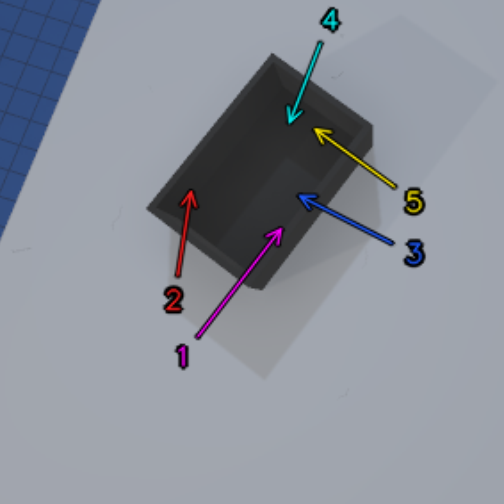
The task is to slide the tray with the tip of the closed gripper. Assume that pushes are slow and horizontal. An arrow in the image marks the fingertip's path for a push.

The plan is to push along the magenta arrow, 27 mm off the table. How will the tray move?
It slides, and turns counterclockwise by about 15° (seen from above).
